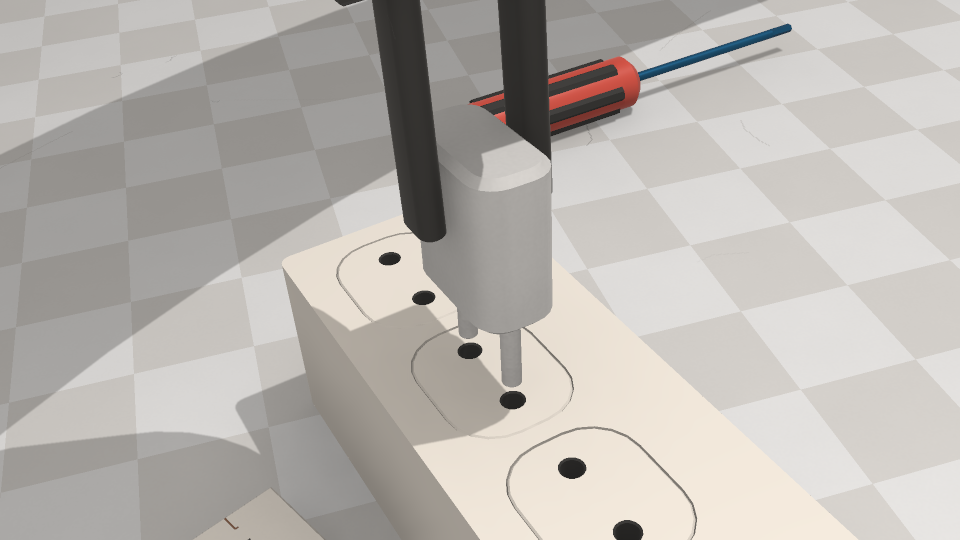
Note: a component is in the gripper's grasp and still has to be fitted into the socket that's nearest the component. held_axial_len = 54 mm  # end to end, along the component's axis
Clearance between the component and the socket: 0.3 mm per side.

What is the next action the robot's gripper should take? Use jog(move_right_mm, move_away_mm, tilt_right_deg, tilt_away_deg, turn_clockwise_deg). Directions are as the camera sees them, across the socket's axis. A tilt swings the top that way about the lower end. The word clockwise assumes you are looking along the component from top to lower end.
jog(-0.1, 0.2, -1, -2, 0)
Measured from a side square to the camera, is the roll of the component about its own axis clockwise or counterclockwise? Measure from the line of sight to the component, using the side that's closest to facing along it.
Counterclockwise
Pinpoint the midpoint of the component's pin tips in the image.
(489, 357)
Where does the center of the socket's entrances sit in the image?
(490, 374)
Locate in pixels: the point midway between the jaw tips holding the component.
(479, 206)
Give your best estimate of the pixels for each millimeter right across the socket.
4.5
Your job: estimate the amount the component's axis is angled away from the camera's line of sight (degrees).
49°
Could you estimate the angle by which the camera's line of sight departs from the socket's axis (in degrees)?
47°
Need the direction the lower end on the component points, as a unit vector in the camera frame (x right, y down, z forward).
[0.05, 0.81, 0.59]
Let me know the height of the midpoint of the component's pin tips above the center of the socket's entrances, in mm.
5 mm
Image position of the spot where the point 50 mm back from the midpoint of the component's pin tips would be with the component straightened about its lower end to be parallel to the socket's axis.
(474, 163)
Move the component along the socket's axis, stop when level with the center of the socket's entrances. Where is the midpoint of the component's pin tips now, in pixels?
(491, 375)
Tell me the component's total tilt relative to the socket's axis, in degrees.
2°
